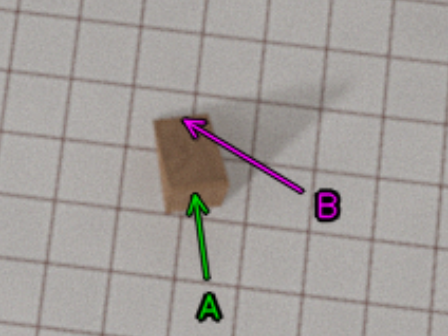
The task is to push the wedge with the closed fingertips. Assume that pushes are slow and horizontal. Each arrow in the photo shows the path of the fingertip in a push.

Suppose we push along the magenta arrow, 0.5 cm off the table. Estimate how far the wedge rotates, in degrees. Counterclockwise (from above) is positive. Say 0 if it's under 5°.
40
